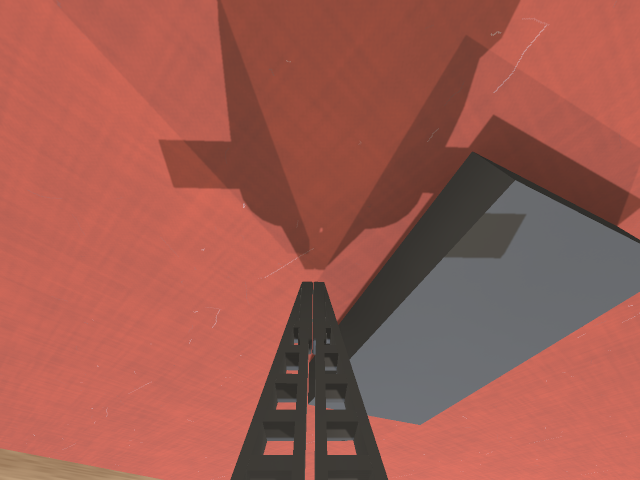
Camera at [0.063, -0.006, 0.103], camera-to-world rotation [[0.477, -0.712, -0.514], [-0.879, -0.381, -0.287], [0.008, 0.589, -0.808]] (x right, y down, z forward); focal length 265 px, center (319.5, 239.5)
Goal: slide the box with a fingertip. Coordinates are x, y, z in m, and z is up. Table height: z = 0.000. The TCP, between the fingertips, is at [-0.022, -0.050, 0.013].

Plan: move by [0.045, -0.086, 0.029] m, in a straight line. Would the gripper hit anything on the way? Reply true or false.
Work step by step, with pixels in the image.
Path of the gripper's tip: [313, 288] to [552, 344]
Height above the table: 0.013 m to 0.042 m
After 0.028 m, a finger hits the box at [386, 320].
Answer: true

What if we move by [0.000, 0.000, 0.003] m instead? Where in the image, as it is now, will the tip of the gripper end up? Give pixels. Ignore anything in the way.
[312, 294]

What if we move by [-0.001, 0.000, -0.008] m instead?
[312, 279]
